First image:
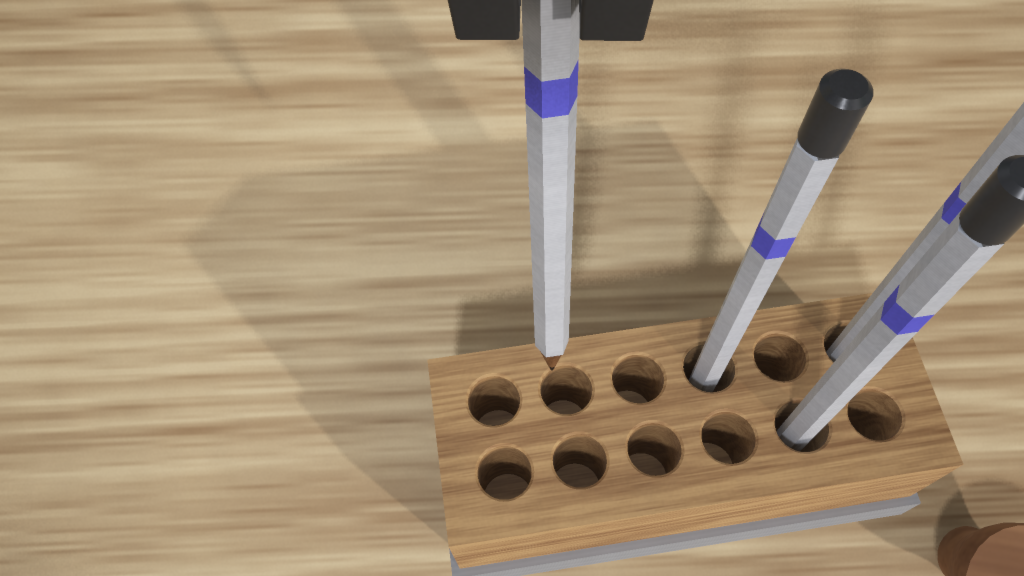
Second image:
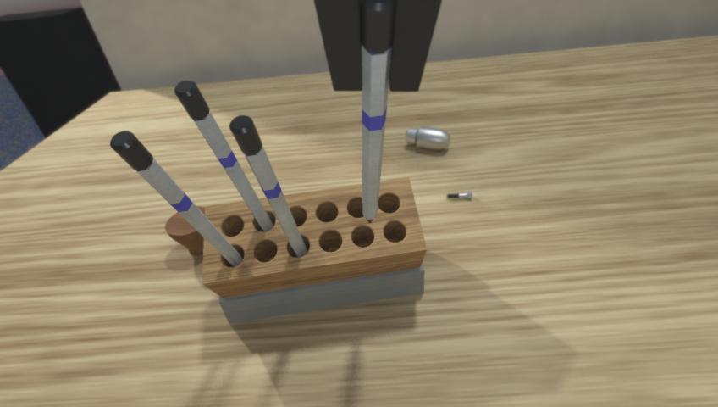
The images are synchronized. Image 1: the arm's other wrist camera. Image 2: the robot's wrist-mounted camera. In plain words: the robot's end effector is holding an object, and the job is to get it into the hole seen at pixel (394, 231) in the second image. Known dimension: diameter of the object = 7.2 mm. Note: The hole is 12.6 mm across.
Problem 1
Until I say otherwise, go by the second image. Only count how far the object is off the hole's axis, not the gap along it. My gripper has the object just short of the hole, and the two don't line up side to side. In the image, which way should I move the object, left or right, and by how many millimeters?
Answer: Right, 13.6 mm
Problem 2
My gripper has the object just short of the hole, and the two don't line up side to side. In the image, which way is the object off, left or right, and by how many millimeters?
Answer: Left, 13.6 mm
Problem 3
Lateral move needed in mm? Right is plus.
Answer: 13.6 mm
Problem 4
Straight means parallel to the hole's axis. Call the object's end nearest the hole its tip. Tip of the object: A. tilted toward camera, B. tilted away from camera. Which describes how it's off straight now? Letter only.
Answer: B
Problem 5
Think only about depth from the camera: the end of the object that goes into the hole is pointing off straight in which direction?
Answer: Away from the camera
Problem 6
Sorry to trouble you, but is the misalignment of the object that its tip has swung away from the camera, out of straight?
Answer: Yes
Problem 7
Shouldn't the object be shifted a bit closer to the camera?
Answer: No
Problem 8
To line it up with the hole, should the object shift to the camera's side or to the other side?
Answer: the other side
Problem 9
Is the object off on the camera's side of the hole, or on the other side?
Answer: the camera's side
